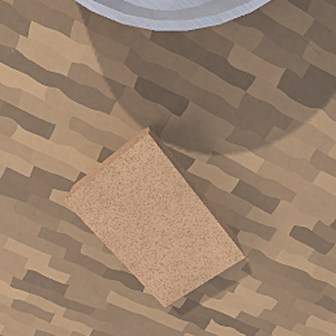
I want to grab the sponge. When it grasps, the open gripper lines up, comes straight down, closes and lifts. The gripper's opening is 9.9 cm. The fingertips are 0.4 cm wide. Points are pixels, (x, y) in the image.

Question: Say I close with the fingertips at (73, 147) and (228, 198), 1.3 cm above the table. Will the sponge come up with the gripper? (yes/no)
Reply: no
